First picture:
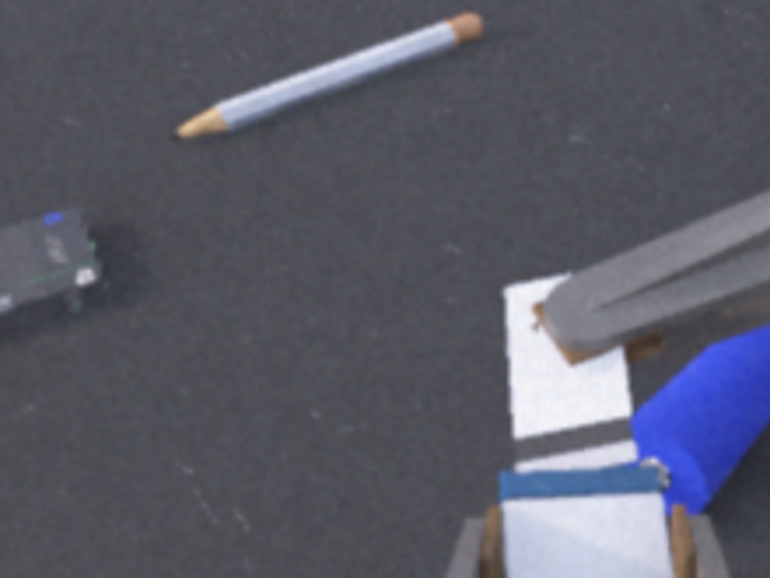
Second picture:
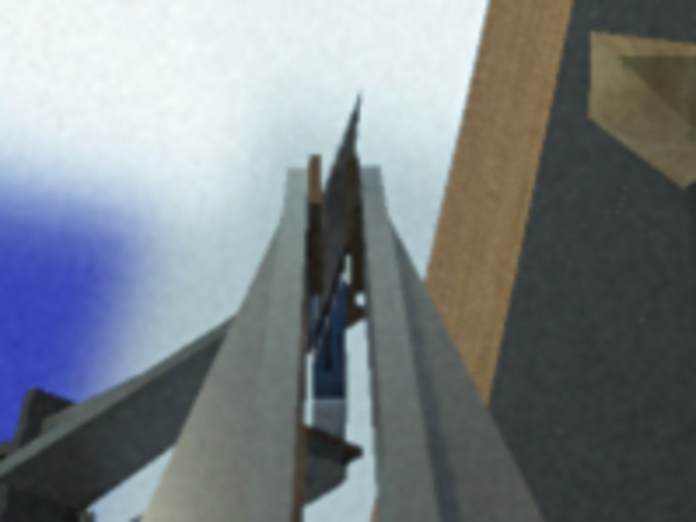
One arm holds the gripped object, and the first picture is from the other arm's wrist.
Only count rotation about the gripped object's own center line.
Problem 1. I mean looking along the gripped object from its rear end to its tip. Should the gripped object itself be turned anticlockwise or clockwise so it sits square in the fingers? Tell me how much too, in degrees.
anticlockwise, 16°
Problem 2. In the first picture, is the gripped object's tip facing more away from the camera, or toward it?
toward
